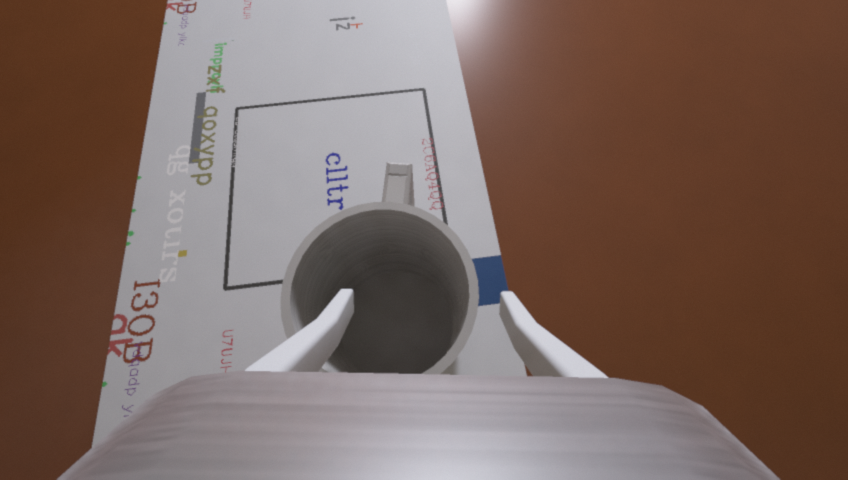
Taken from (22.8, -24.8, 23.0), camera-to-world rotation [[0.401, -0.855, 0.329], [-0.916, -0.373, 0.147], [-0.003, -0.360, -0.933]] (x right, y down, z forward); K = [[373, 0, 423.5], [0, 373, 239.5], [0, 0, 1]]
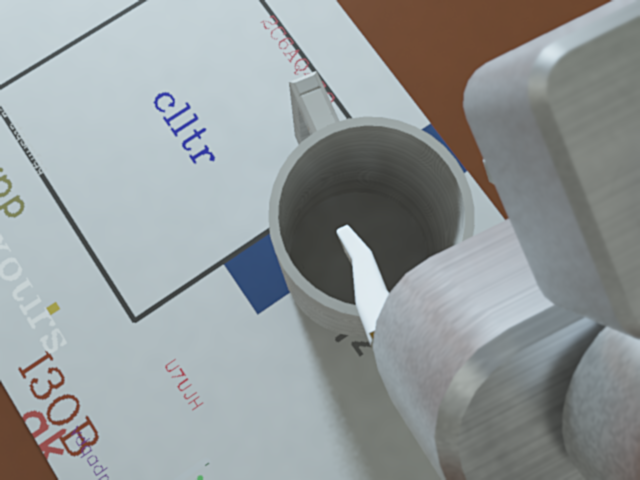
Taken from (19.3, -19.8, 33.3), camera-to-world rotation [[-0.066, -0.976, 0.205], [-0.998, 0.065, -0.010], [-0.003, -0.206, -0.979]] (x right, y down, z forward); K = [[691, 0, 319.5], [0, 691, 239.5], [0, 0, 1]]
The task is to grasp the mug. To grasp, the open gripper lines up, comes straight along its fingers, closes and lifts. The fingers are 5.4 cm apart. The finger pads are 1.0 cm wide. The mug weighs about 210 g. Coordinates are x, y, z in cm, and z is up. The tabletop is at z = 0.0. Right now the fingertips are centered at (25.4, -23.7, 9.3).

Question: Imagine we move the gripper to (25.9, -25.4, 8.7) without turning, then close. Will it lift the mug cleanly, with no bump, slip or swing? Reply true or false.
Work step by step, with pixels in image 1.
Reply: Open fingertips: (399, 310) and (540, 313)
Their height above the table: 8.7 cm
Way in: clear.
The fingers overlap it by 1.2 cm from their tips.
Width at the pads: 0.6 cm
Once gripped, the pads press on it about 5° from head-on.
Weight: about 210 g
Center of mass: (393, 302)
The pads can hold that.
Answer: true

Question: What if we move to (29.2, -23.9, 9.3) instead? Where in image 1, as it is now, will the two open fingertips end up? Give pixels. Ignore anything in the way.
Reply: (401, 216) and (535, 219)

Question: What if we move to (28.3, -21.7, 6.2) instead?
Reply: (356, 243) and (468, 244)

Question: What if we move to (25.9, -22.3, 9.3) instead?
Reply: (325, 274) and (467, 276)

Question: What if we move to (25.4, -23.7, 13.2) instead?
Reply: (328, 272) and (526, 275)
